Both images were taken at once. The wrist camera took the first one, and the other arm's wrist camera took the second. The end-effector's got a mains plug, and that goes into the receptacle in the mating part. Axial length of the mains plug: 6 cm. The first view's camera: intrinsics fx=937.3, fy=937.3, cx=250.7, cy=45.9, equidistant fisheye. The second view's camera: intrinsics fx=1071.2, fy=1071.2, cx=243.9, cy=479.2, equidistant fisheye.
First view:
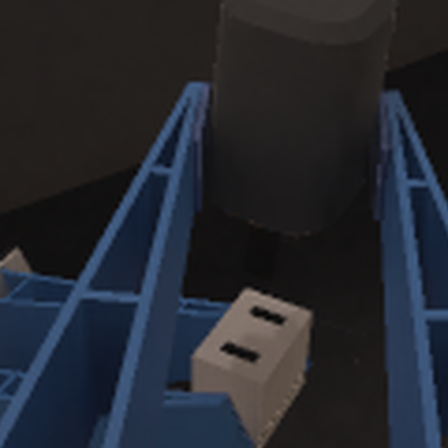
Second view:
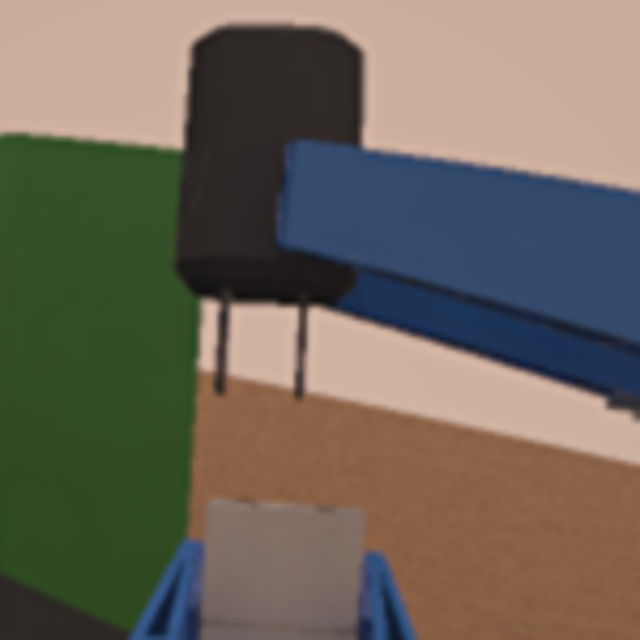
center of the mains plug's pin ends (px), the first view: [273, 258]
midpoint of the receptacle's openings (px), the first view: [254, 333]
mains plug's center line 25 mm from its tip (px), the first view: [288, 157]
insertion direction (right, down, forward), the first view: [-0.05, 0.89, 0.45]
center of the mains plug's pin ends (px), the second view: [259, 396]
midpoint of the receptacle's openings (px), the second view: [286, 505]
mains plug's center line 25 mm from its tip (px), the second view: [268, 245]
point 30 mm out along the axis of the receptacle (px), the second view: [297, 318]
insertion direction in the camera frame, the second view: [-0.06, 1.00, 0.02]
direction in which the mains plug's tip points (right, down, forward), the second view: [-0.06, 1.00, -0.03]
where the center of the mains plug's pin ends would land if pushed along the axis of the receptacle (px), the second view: [252, 503]
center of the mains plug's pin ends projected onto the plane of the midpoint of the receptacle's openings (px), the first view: [268, 319]
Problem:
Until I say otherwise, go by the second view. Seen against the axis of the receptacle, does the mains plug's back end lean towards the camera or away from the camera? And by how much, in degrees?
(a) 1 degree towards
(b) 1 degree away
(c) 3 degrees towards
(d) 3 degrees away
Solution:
d
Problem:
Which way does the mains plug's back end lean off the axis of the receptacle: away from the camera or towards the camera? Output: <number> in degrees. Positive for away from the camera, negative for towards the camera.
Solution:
3
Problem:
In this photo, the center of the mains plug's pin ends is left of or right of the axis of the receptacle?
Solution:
left
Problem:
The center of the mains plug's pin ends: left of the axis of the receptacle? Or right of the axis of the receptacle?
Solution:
left
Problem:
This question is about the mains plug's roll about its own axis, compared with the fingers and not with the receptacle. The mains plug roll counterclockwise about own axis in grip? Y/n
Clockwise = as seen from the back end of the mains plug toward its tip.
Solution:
no
